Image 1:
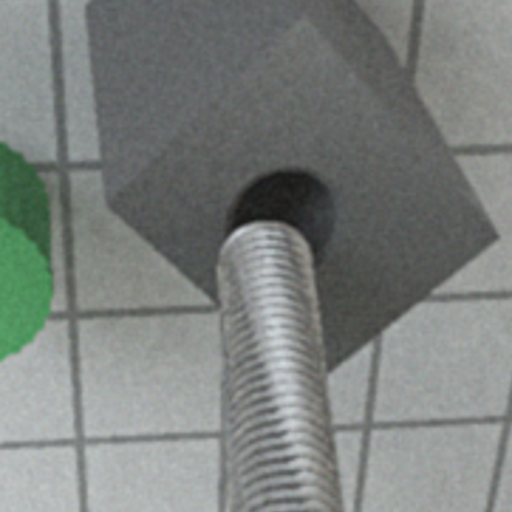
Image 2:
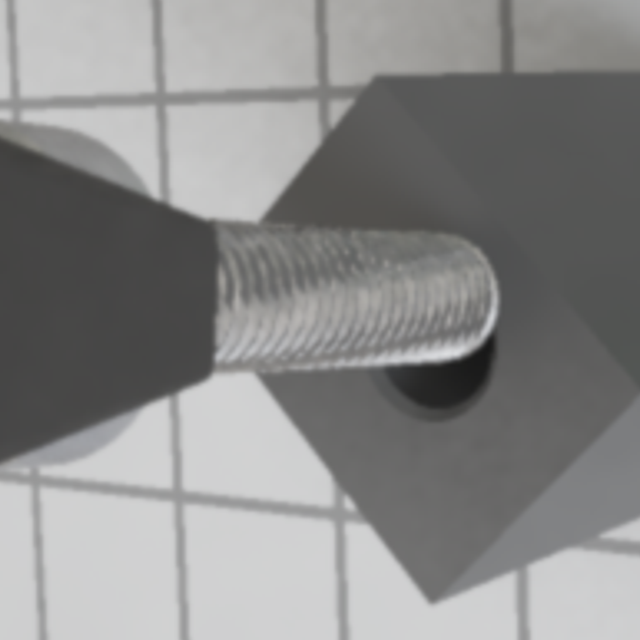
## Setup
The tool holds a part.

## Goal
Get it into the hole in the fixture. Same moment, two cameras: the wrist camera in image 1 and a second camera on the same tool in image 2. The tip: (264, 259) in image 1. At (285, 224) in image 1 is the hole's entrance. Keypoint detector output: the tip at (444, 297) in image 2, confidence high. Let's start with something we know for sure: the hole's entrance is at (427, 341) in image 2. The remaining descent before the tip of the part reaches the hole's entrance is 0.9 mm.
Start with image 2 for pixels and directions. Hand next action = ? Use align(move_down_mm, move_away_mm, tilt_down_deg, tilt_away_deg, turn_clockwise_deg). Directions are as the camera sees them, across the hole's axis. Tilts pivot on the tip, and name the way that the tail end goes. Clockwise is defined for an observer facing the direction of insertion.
align(3.7, 3.4, 5, 6, 0)
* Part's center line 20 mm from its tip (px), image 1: (273, 361)
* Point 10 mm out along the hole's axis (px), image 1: (298, 264)
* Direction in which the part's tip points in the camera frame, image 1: [0.00, -0.74, 0.67]
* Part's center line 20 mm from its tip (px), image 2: (329, 297)
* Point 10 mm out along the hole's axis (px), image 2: (365, 354)
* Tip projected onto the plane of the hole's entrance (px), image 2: (449, 296)
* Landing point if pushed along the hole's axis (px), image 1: (263, 256)
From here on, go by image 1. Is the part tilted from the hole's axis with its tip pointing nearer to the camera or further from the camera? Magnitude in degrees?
4° nearer
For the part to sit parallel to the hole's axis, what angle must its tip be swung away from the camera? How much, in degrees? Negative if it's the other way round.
4
